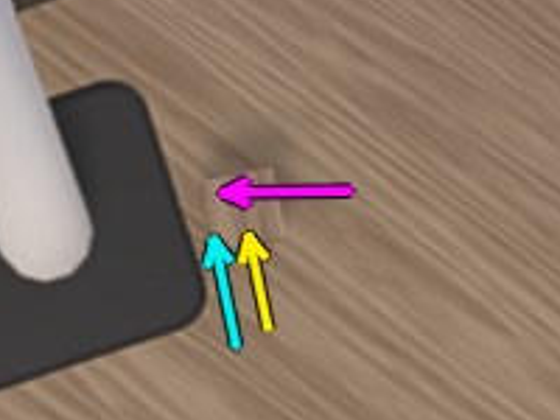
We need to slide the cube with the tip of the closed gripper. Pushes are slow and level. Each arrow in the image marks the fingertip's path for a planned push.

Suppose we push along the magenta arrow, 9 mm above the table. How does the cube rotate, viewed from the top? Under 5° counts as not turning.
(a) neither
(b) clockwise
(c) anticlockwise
c

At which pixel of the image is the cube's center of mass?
[242, 212]

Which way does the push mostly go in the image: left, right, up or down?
left

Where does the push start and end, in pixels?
From [349, 190] to [224, 193]
